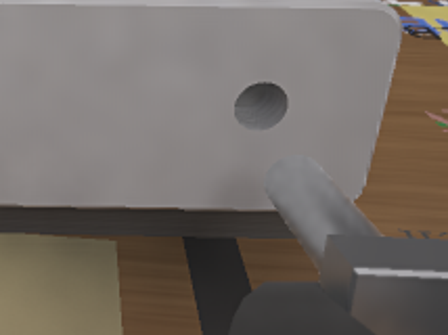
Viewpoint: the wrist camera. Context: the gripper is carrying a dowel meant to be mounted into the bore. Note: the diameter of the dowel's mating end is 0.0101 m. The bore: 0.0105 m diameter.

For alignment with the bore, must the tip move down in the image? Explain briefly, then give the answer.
Tip at x=293, y=181, bore at x=261, y=106
Gap along the axis ≈ 23.2 mm
Pushed straight in, it lands at x=254, y=125
Its miss has a component of 19.1 px down in the image
Scale that way ≈ 4.66 px/mm
Offset = 19.1 / 4.66 = 4.1 mm
Answer: No
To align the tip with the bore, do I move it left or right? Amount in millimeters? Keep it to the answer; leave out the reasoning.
Right, 0.6 mm
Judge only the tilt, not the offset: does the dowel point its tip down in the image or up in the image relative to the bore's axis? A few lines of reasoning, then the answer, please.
Tip at x=293, y=181
30 mm back along its center line: x=358, y=263
If it were straight, that would be at x=365, y=284
The difference has a component of 20.6 px up in the image
At about 6.09 px/mm, that's 20.6 / 6.09 = 3.4 mm
Its rear end leans asin(3.4 / 30) = 7° that way, so its tip points down in the image
Answer: Down
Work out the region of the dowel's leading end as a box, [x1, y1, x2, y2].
[264, 154, 323, 208]
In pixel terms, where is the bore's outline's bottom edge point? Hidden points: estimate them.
x=256, y=130
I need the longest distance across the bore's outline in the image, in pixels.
56 px
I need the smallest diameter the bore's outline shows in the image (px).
46 px
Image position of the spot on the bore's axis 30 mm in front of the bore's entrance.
x=315, y=179
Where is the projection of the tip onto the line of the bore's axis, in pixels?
x=301, y=160
